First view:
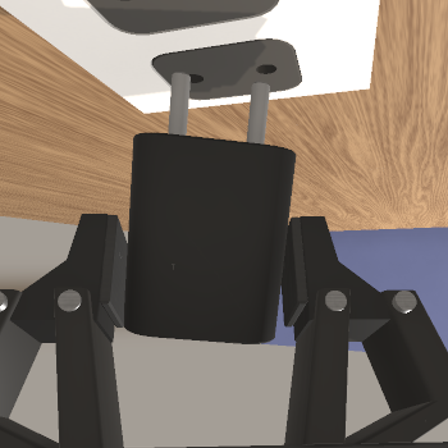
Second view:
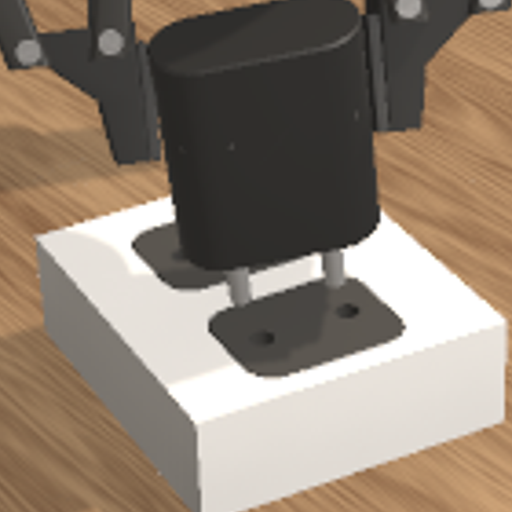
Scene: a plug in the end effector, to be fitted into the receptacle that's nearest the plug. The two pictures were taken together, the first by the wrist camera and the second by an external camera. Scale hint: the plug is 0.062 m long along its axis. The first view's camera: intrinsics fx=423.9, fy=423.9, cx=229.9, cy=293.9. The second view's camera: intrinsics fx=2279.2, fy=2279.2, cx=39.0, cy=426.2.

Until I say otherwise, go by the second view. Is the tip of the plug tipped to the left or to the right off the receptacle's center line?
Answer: Right

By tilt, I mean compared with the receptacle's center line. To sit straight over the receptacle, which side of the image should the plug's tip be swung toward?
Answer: Left

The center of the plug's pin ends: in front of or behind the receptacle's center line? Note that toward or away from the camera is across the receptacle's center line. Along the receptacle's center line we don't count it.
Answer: Behind

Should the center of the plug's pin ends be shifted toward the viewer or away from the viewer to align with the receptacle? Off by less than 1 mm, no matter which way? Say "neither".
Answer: Toward

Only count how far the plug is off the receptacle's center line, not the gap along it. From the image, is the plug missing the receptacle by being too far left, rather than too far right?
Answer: Yes

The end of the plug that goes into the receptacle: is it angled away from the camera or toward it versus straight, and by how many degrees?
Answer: Away from the camera, 7°

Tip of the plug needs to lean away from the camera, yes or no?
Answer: No

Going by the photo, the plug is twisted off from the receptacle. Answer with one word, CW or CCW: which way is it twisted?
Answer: CW

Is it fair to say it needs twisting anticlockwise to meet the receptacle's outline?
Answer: Yes

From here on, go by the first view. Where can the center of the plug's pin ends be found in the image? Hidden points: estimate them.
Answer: (221, 78)

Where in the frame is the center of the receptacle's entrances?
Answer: (229, 74)

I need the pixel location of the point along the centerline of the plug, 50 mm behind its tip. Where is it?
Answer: (203, 286)

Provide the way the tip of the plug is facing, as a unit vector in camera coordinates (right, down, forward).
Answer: [0.10, -0.98, -0.17]

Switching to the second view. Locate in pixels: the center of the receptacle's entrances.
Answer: (304, 324)

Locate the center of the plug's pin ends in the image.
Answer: (288, 291)

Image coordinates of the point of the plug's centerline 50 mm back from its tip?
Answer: (260, 85)

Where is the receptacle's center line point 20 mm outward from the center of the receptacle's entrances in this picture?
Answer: (302, 238)

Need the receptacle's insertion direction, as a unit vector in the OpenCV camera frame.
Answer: [0.09, 0.81, 0.58]

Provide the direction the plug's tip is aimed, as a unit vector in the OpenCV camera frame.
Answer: [0.17, 0.72, 0.67]

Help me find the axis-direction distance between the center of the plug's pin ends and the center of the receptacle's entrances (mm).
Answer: 4.0 mm

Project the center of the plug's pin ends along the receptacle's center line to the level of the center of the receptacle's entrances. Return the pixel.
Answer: (288, 308)

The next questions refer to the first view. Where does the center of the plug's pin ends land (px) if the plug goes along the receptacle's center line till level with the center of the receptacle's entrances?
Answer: (221, 61)

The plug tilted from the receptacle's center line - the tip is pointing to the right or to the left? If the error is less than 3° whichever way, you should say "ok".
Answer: Right

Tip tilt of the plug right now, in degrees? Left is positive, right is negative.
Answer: -6°
